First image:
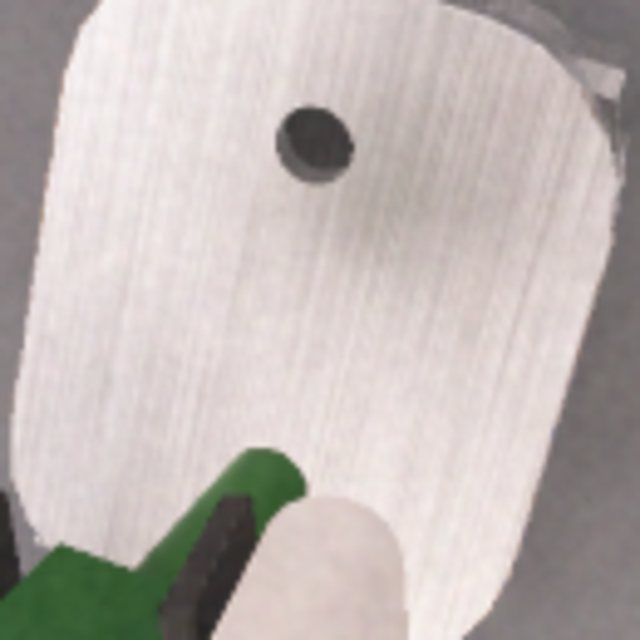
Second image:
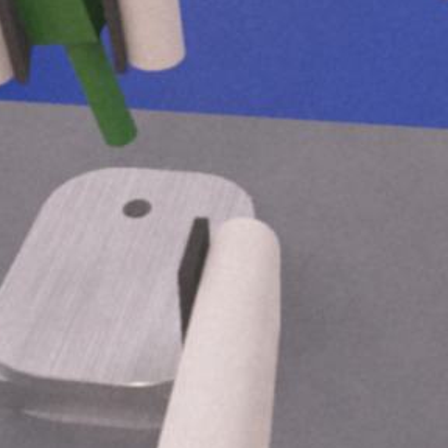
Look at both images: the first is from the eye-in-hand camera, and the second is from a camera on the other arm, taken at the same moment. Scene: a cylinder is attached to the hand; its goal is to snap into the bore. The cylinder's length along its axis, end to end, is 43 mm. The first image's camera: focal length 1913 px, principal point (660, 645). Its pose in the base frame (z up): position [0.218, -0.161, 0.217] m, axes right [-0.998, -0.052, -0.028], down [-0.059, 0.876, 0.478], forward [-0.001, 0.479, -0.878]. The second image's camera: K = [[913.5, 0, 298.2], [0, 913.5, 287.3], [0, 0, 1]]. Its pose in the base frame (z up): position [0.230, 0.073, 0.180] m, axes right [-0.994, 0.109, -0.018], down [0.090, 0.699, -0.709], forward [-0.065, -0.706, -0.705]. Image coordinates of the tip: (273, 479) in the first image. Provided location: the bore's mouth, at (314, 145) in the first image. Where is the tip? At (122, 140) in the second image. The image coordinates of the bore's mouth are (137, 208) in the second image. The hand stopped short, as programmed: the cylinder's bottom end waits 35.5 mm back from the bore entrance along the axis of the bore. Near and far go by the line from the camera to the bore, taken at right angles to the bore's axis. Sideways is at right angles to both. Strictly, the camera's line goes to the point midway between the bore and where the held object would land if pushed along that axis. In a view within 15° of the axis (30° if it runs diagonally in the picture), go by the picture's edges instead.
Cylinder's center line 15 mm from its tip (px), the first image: (205, 559)
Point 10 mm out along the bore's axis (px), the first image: (294, 172)
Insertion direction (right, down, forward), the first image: [0.03, -0.48, 0.88]
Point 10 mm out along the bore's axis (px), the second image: (131, 177)
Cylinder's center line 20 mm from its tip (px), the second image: (91, 62)
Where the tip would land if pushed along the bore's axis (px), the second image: (145, 260)
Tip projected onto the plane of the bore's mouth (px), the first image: (343, 342)
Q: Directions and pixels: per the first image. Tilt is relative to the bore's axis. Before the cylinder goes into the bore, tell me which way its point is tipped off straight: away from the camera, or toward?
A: Toward
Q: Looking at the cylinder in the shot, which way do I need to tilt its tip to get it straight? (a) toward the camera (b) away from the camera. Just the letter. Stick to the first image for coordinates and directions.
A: b
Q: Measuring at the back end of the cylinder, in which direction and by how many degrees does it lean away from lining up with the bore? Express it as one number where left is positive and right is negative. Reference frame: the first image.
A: +7°
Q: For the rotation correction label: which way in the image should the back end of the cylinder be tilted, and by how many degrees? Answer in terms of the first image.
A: Right, 7°
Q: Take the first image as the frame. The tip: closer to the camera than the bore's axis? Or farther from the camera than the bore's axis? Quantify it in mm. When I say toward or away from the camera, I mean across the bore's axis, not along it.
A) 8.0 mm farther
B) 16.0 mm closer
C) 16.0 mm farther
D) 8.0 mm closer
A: C
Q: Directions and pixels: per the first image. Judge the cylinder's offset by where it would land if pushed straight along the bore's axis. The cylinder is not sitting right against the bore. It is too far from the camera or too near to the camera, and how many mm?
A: Too far from the camera, by 16.0 mm.
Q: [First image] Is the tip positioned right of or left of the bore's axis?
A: Right
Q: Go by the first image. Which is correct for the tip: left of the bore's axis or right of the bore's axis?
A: Right
